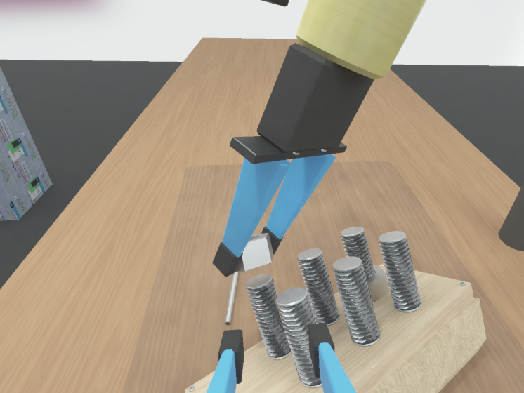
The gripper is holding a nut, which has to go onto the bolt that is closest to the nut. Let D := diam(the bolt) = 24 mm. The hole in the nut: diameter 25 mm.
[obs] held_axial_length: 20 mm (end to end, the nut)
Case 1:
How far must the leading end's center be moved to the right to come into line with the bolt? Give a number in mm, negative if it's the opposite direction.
2.8
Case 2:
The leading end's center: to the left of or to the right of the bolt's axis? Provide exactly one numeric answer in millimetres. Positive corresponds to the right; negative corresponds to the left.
-2.8
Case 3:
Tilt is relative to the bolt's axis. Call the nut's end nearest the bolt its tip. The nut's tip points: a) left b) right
a
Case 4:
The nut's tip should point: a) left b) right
b
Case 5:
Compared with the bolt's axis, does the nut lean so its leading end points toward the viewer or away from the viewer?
toward
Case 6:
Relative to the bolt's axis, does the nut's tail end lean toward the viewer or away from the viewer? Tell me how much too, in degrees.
away, 7°
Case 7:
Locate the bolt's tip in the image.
[258, 280]
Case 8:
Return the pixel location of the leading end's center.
[249, 264]
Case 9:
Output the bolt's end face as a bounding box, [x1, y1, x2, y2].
[245, 273, 271, 287]
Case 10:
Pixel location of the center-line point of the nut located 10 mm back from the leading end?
[247, 252]
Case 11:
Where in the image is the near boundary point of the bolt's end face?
[260, 285]
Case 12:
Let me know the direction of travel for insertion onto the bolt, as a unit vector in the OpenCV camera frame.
[0.27, 0.94, 0.19]
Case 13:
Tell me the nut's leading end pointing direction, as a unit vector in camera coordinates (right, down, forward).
[0.21, 0.98, 0.05]
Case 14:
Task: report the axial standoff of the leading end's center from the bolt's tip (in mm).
15.2 mm
